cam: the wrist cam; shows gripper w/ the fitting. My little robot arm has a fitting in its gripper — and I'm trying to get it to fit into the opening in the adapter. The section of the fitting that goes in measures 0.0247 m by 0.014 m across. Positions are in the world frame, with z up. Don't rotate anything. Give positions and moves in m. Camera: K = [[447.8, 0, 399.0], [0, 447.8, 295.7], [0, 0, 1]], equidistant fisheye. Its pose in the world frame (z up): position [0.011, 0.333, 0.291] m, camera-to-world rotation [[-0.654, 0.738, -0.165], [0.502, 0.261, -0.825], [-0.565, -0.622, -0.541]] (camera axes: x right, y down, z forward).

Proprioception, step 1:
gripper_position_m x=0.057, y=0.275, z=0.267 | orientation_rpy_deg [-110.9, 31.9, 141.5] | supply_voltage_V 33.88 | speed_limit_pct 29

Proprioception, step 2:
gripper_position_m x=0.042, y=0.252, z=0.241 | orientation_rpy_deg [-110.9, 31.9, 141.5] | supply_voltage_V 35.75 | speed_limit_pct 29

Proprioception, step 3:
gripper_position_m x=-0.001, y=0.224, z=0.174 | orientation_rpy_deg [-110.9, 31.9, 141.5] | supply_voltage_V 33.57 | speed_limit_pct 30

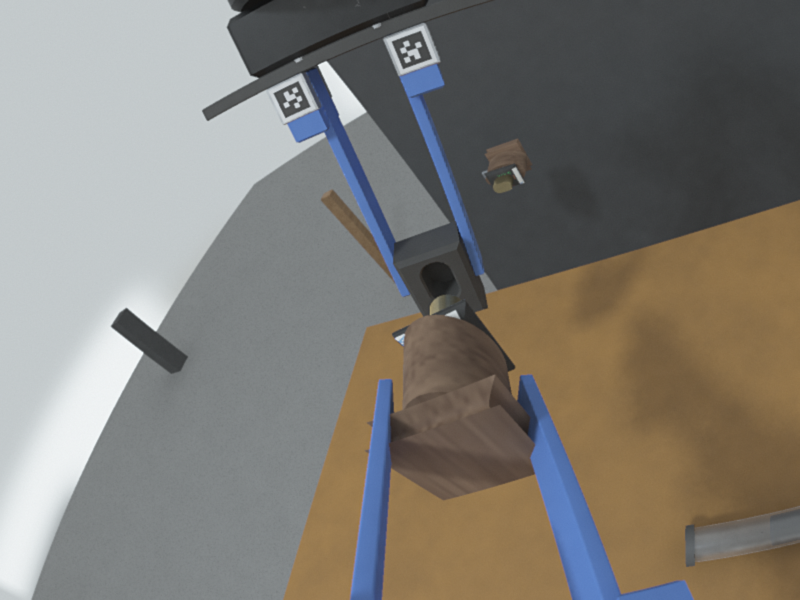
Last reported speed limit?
30%
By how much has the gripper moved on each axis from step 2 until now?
x=-0.043, y=-0.028, z=-0.067
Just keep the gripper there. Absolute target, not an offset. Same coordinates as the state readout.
x=-0.001, y=0.224, z=0.174
